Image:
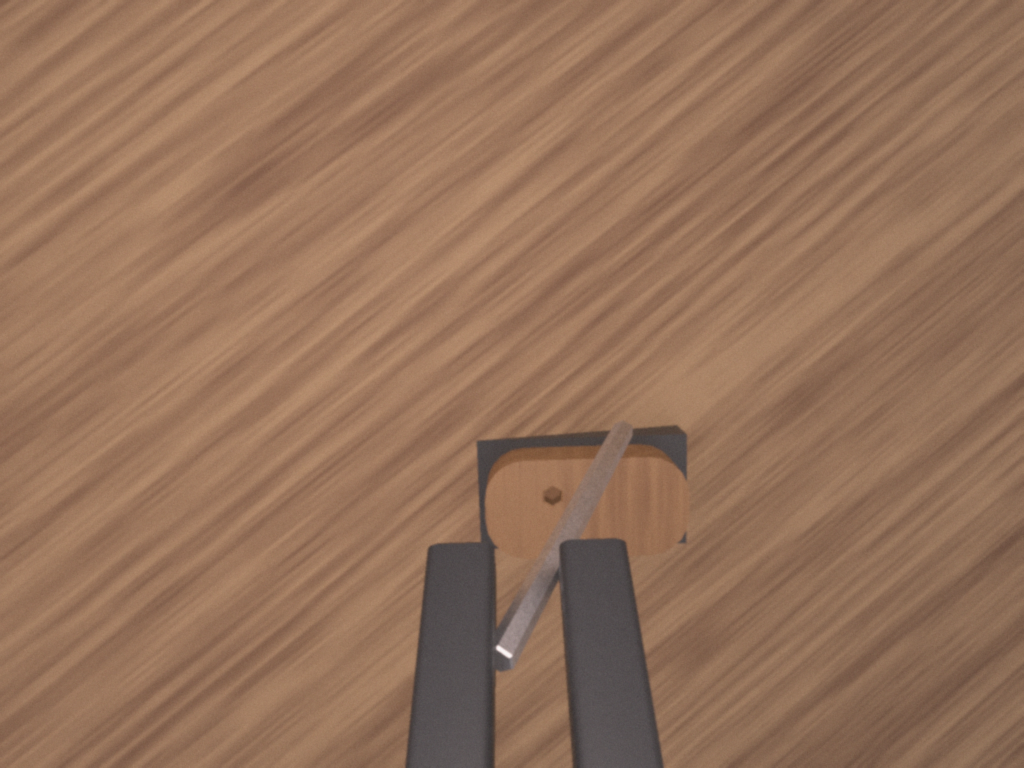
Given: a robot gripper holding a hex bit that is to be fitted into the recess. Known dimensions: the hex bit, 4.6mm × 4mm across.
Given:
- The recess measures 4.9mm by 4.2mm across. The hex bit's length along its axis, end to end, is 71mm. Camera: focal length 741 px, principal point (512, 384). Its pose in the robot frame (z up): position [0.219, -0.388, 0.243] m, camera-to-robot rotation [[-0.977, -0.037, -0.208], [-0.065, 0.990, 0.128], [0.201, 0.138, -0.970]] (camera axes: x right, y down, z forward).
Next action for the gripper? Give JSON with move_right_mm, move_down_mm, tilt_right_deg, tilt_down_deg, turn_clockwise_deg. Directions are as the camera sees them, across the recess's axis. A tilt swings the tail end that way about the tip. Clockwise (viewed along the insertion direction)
{"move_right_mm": -14.0, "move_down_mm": 23.0, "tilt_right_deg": 21, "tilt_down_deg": -15, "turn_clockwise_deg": 0}

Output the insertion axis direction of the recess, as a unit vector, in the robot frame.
[-0.21, -0.02, -0.98]

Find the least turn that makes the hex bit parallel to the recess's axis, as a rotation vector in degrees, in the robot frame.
[16, -20, -3]

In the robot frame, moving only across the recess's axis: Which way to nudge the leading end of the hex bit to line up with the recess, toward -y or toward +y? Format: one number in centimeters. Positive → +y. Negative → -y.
2.38

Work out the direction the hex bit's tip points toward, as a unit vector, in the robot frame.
[-0.52, -0.29, -0.80]
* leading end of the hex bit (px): (623, 429)
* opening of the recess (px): (552, 496)
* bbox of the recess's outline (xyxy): [544, 488, 561, 505]
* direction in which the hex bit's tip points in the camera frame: [0.36, -0.38, 0.85]
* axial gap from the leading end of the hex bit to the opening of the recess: 2.53 cm
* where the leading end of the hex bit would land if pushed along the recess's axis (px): (609, 408)
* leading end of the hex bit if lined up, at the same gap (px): (557, 531)
